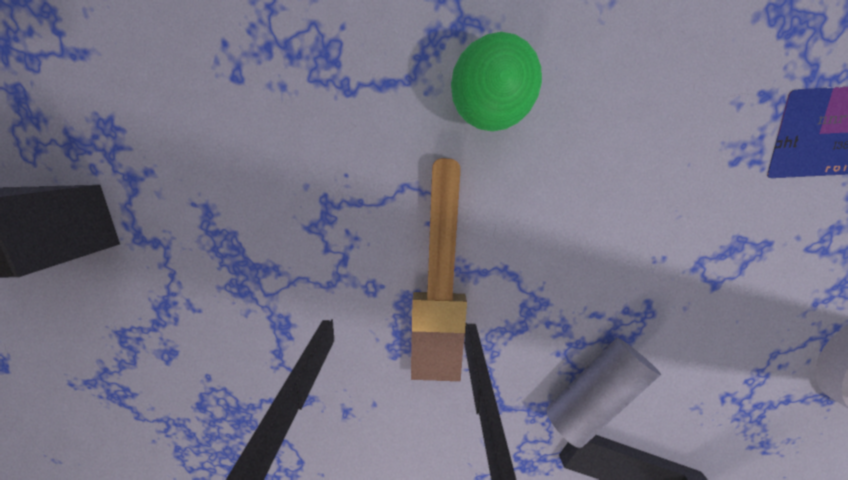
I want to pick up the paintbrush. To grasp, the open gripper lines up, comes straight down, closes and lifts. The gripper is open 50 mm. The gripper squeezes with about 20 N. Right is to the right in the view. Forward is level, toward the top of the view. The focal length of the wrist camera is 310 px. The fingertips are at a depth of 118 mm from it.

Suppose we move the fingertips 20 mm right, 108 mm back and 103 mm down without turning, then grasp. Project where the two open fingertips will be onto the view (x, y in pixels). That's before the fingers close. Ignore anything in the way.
(407, 373) and (470, 374)

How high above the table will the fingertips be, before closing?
8 mm

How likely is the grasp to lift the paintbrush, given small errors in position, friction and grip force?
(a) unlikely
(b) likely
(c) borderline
b

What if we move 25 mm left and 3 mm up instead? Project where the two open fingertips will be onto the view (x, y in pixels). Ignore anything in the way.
(265, 333) and (398, 336)

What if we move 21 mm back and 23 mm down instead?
(352, 340) and (457, 342)

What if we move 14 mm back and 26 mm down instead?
(352, 325) and (457, 327)

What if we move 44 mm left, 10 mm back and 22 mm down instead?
(254, 320) and (362, 323)
